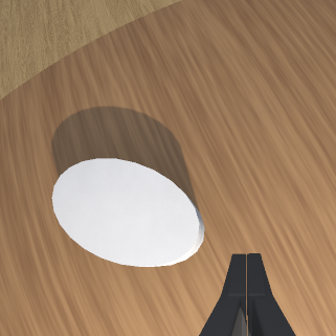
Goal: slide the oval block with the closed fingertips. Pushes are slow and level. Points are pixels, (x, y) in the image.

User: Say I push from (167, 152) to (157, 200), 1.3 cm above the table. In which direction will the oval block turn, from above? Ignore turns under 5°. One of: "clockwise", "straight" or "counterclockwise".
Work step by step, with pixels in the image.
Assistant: In the image, it goes mostly down.
The center of mass is at (124, 212).
The push's line passes right of the center of mass.
Pushing down, right of the center of mass, turns it clockwise.
Answer: clockwise
